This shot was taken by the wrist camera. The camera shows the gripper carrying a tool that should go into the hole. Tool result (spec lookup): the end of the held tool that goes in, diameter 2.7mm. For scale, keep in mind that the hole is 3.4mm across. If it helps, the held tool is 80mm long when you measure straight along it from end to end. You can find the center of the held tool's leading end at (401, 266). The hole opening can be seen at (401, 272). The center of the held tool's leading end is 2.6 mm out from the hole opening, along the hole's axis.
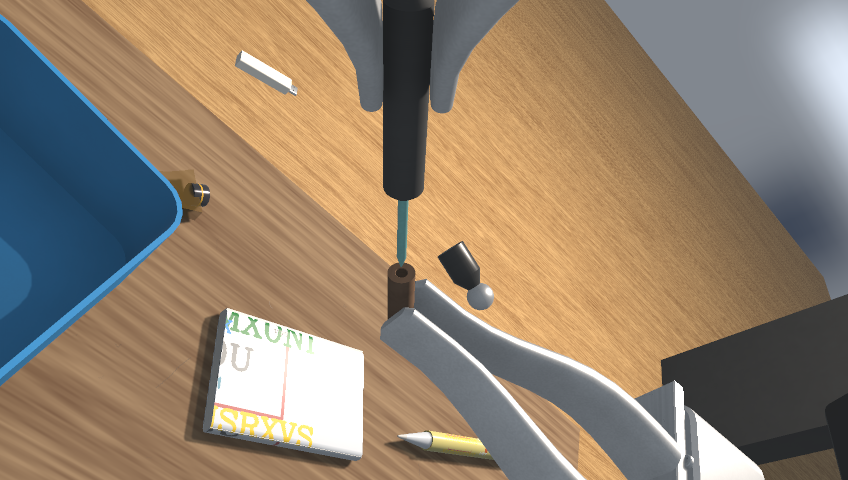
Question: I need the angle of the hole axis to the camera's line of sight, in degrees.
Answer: 42°

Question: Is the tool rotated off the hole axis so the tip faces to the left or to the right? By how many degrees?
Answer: 0°

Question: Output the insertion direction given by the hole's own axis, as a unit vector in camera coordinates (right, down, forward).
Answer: [-0.04, 0.70, 0.71]

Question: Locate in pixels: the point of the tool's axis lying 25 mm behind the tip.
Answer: (403, 200)

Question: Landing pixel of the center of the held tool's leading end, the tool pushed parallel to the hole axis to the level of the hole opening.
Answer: (401, 272)

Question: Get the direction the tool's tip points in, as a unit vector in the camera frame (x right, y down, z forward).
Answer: [-0.04, 0.70, 0.71]

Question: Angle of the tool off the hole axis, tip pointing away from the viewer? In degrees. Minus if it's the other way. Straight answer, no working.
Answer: 0

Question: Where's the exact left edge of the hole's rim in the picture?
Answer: (395, 272)
